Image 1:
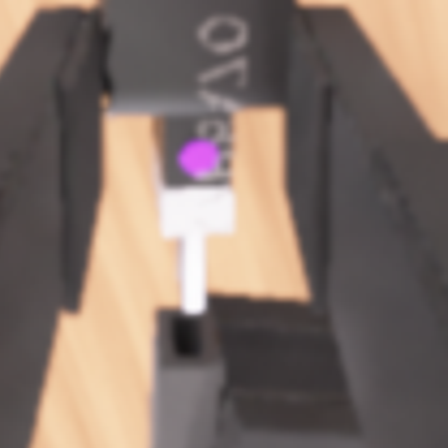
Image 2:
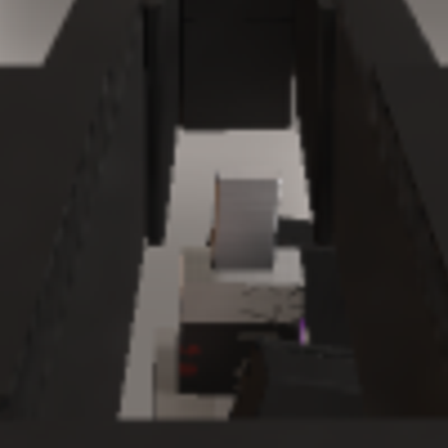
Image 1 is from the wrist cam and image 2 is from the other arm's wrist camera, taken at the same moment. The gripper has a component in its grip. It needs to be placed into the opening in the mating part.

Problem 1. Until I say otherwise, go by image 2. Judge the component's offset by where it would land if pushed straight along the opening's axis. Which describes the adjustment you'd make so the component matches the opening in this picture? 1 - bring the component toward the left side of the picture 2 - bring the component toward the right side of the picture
1
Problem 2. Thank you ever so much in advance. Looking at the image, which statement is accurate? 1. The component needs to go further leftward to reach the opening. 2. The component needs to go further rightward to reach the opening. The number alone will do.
1
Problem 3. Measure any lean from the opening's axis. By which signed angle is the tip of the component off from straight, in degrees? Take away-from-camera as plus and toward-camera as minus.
-2°
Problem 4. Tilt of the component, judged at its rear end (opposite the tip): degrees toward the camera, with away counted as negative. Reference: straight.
-2°
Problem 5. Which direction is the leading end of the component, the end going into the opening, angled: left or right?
right
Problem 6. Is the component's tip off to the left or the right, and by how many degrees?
The right, 2°
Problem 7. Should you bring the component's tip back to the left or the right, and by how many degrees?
The left, 2°
